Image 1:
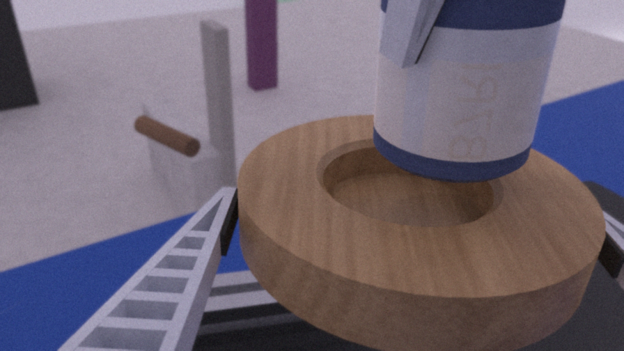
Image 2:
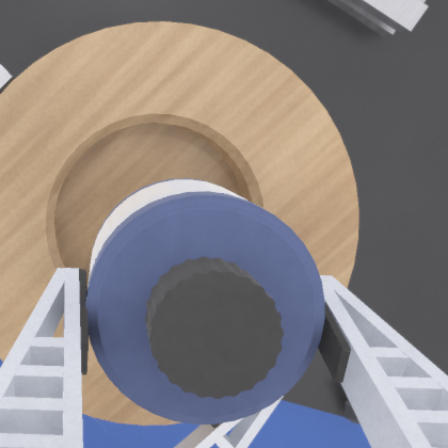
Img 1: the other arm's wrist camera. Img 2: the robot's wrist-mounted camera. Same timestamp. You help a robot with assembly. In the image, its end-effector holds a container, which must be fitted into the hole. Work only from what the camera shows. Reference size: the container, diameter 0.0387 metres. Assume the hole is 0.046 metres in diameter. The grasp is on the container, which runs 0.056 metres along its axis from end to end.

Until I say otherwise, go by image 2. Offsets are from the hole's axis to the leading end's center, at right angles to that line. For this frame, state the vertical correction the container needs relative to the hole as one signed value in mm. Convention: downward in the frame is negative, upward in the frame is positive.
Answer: +7.9 mm
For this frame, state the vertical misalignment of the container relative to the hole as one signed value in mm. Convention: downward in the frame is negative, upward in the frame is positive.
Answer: -7.9 mm
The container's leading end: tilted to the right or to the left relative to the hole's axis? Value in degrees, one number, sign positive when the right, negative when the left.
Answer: 3
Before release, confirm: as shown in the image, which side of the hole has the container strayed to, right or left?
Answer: Right
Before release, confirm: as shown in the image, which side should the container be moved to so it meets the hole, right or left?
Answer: Left
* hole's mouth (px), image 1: (407, 175)
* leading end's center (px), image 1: (447, 148)
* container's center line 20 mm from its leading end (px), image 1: (458, 73)
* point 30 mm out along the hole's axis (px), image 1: (423, 66)
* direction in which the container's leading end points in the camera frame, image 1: [0.01, 0.86, 0.51]
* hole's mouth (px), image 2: (154, 224)
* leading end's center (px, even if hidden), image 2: (179, 266)
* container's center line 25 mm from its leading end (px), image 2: (192, 290)
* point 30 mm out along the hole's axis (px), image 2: (174, 245)
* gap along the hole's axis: 9.6 mm
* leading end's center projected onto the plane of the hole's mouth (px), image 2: (173, 258)
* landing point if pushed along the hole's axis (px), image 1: (441, 180)
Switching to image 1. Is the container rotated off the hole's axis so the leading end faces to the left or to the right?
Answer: right
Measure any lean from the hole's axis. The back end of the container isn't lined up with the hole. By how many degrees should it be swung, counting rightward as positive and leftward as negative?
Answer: +2°
